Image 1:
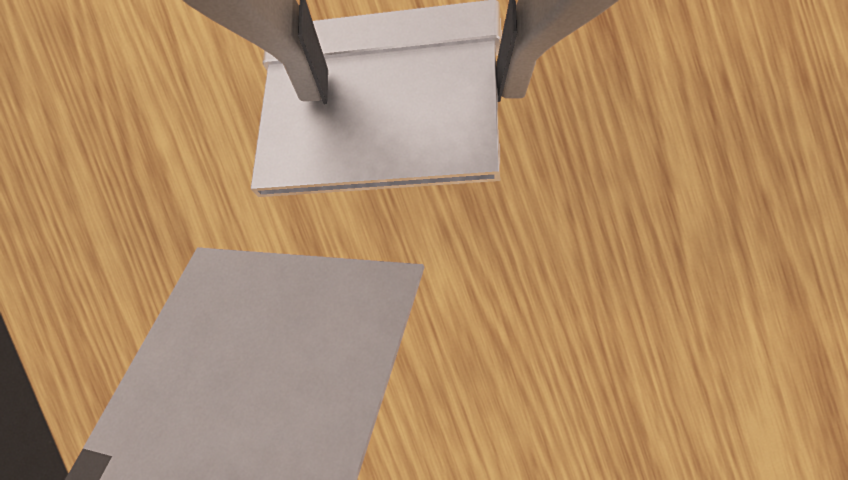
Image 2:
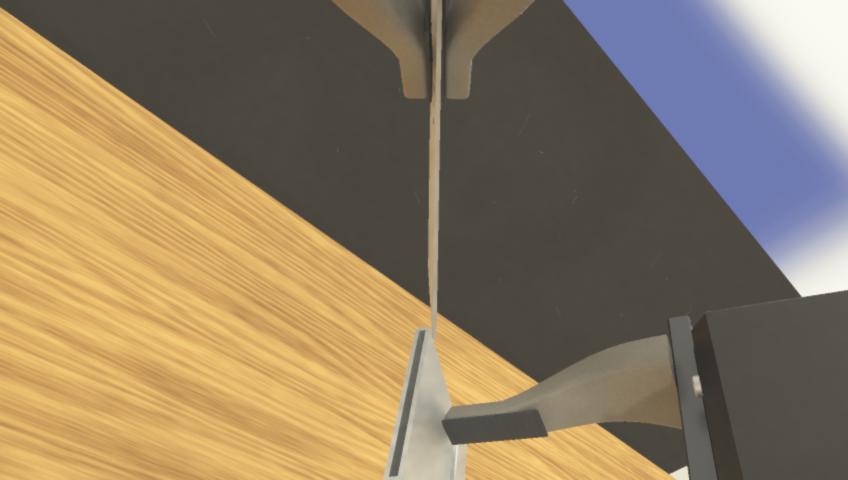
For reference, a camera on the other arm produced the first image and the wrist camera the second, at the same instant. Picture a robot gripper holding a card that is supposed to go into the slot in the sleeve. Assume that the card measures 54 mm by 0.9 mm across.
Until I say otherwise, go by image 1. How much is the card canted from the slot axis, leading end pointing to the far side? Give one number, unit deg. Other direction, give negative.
8

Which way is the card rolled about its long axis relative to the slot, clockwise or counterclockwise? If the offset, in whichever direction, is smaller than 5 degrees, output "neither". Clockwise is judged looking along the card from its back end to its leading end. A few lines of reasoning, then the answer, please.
Across its leading end, its midline runs from (203, 248) to (417, 264)
Matched to the slot, that would run from (194, 238) to (421, 275)
So it's rolled about 8° counterclockwise
=> counterclockwise

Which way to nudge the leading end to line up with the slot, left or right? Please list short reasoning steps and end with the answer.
Leading end at (301, 255), slot at (372, 184)
Gap along the axis ≈ 20.2 mm
Pushed straight in, it lands at (310, 168)
Its miss has a component of 63.1 px left
Scale that way ≈ 4.55 px/mm
Offset = 63.1 / 4.55 = 13.9 mm
=> right

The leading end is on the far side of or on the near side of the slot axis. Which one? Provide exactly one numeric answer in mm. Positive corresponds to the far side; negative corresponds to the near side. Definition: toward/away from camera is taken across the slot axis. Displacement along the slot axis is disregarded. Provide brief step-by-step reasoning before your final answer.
Image 1: leading end at (301, 255), slot at (372, 184)
Image 2: leading end at (431, 297), slot at (410, 391)
Let g be the gap along the axis, d the offset away from image 1's camera, and s the offset to the right in image 1
s ≈ -13.9 mm
In image 1 it looks 15.3 mm out along the axis: 0.89 g + 0.46 d + 0.03 s = 15.3
In image 2 it looks 12.6 mm across the axis (right is positive): -0.78 d - 0.62 s = 12.6
Solving: g = 20.3 mm, d = -5.1 mm
=> -5.1

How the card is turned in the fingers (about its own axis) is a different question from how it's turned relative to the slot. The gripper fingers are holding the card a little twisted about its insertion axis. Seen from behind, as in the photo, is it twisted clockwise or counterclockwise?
Counterclockwise

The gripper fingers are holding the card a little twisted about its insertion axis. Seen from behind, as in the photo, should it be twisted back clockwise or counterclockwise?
Clockwise

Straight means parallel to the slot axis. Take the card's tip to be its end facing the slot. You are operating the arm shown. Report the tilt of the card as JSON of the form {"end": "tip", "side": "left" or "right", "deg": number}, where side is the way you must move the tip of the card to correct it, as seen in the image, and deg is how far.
{"end": "tip", "side": "left", "deg": 16}

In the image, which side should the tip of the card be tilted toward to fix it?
Left
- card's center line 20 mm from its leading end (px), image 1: (261, 344)
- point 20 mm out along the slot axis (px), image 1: (368, 267)
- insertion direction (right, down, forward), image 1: [0.02, -0.93, 0.38]
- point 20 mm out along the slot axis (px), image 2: (390, 327)
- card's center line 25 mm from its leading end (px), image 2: (432, 201)
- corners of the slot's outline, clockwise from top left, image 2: (419, 331), (425, 330), (398, 474), (389, 475)
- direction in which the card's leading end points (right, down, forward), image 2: [-0.01, 0.97, 0.24]
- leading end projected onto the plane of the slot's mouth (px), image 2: (448, 359)
